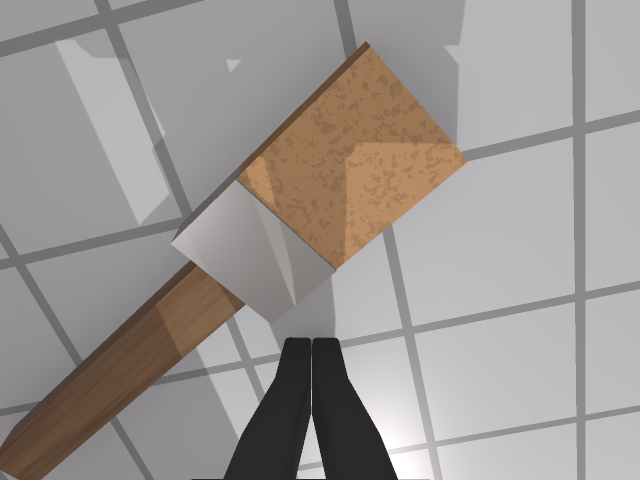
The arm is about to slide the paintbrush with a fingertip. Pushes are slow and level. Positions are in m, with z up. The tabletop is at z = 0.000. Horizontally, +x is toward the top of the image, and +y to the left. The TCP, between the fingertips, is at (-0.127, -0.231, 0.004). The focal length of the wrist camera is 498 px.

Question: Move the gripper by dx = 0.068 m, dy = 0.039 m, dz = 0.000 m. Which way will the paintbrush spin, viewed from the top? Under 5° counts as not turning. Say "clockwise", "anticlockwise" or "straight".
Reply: anticlockwise

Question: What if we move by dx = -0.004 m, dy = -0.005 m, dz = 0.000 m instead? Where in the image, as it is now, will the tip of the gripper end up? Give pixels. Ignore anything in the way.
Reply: (326, 369)

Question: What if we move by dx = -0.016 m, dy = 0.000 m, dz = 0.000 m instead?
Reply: (311, 396)
